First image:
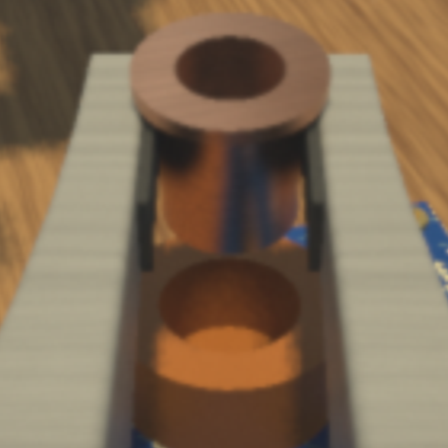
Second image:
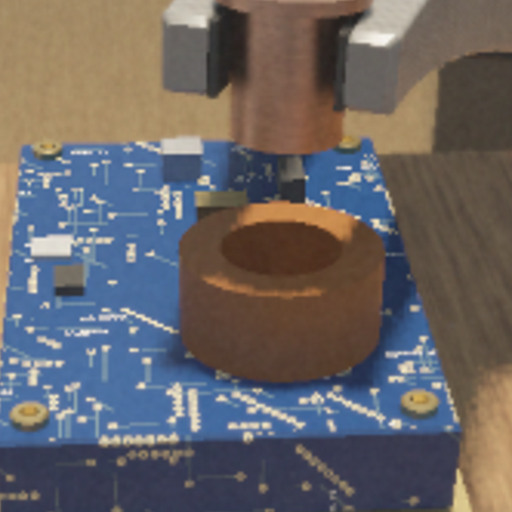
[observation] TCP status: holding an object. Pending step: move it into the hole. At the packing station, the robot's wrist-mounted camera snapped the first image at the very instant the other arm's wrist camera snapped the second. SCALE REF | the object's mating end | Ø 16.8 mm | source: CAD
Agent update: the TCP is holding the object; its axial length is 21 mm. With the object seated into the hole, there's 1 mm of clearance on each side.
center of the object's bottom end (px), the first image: (230, 206)
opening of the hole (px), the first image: (229, 303)
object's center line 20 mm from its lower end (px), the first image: (230, 74)
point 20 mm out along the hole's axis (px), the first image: (231, 181)
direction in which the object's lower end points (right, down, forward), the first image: [0.00, 0.81, 0.59]
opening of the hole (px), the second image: (281, 247)
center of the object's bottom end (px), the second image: (286, 135)
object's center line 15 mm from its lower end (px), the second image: (291, 27)
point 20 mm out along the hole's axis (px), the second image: (284, 117)
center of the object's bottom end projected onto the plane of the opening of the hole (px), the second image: (283, 244)
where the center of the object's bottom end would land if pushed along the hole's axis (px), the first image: (229, 309)
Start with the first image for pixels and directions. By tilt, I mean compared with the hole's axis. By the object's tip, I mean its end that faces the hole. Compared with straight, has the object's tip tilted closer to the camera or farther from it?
Farther from the camera.
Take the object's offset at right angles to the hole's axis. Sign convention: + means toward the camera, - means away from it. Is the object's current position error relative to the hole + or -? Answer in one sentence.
The error is +.
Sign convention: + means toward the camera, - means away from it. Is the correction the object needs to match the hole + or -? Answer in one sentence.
The correction is -.
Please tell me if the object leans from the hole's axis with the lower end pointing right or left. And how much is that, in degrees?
right, 1°
